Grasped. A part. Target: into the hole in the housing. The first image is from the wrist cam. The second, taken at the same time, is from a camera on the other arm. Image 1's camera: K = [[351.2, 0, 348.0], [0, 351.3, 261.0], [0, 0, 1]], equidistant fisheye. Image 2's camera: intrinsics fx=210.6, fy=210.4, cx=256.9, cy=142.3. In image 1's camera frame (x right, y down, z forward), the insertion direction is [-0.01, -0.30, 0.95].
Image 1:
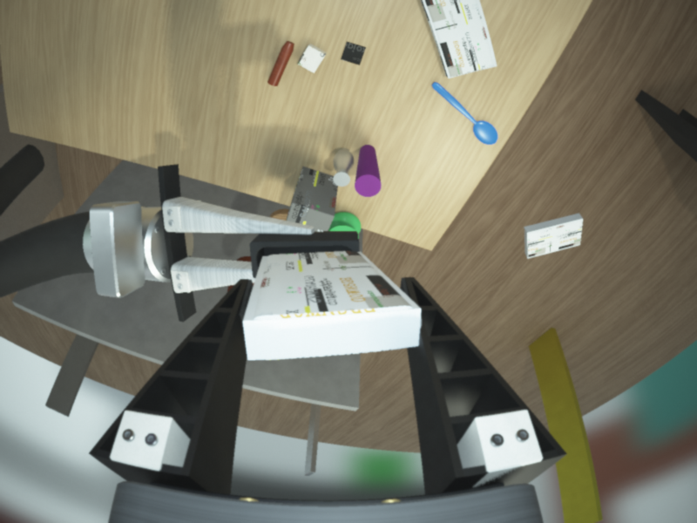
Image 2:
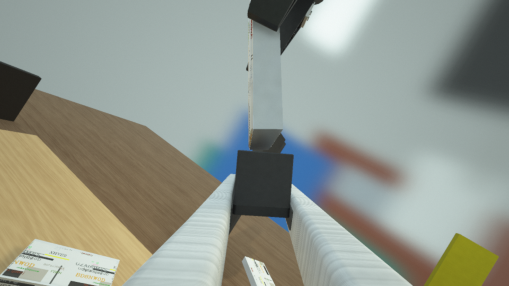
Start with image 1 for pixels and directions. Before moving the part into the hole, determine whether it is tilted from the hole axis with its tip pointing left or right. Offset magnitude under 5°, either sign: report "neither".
Left
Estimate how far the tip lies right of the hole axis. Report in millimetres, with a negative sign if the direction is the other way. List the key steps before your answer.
Tip at x=313, y=265, hole at x=304, y=260
Gap along the axis ≈ 6.3 mm
Pushed straight in, it lands at x=314, y=262
Its miss has a component of 10.2 px right
Scale that way ≈ 1.57 px/mm
Offset = 10.2 / 1.57 = 6.5 mm
Answer: 6.5
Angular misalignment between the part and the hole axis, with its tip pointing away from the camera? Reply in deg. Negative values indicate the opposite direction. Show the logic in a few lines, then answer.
Tip at x=313, y=265
50 mm back along its center line: x=321, y=289
If it were straight, that would be at x=304, y=297
The difference has a component of 12.2 px towards the camera
At about 1.9 px/mm, that's 12.2 / 1.9 = 6.4 mm
Its tail end leans asin(6.4 / 50) = 7° that way, so its tip points away from the camera
Answer: 7
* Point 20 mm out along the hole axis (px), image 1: x=300, y=270
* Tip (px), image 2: x=262, y=141
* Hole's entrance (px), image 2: x=260, y=151
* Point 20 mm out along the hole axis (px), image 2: x=262, y=118
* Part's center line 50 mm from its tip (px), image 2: x=261, y=69
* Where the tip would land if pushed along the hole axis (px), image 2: x=261, y=151
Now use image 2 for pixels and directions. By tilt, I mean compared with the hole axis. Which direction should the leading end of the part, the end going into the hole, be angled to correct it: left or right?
left
